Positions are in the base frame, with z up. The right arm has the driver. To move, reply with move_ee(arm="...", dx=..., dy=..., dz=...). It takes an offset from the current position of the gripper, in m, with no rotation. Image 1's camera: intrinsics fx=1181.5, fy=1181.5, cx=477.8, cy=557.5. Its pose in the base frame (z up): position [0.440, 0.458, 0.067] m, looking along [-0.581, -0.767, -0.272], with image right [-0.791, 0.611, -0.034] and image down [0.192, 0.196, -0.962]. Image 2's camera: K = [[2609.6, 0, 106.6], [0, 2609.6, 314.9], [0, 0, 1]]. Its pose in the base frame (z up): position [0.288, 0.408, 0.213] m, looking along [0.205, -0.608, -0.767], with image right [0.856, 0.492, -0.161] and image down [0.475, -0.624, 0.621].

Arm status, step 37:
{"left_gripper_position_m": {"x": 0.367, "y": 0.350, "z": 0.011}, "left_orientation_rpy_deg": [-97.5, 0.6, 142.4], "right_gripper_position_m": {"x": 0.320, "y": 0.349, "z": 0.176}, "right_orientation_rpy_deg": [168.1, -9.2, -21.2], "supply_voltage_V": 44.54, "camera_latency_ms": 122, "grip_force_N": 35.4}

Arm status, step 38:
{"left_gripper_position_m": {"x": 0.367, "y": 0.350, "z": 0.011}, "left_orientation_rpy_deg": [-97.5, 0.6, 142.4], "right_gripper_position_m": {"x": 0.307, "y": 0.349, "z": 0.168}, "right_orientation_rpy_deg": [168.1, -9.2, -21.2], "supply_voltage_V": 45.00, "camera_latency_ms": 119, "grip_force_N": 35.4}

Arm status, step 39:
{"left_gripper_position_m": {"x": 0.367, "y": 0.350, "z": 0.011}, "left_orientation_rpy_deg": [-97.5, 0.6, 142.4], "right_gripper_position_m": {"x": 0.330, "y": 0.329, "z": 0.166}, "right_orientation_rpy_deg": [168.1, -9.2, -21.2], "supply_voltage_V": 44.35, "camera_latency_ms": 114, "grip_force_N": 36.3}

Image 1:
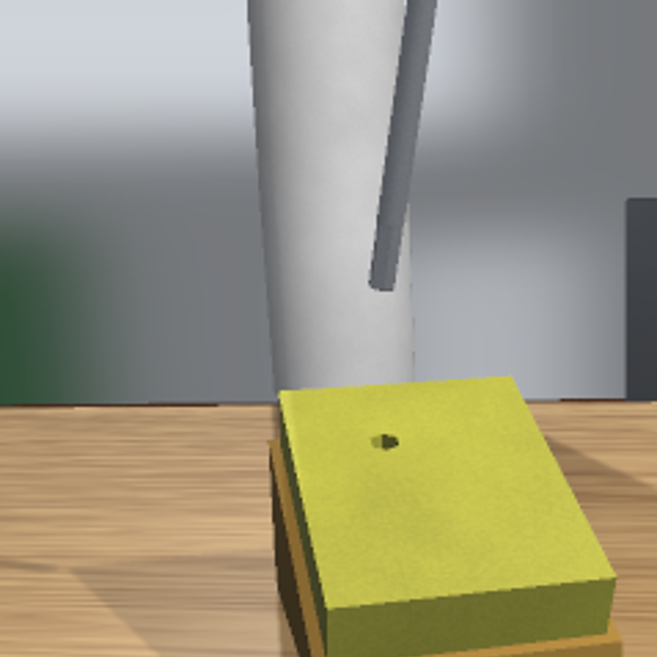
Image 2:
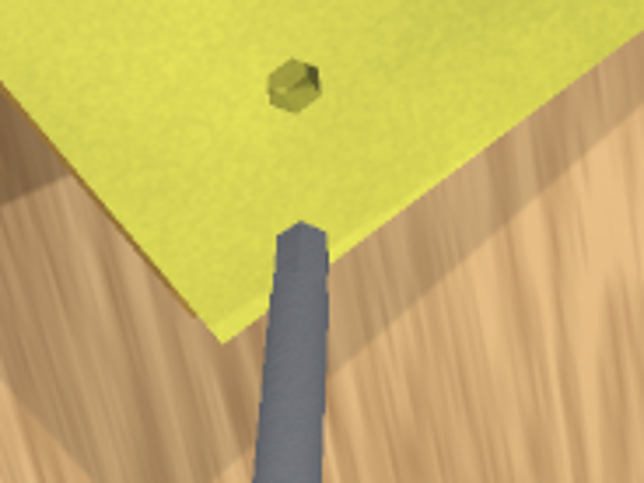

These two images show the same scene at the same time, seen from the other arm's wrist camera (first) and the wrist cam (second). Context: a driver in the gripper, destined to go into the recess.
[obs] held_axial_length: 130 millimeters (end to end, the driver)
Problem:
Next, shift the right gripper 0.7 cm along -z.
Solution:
move_ee(arm="right", dx=0.000, dy=0.000, dz=-0.007)

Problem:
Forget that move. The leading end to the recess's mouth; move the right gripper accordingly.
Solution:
move_ee(arm="right", dx=-0.002, dy=-0.004, dz=-0.025)
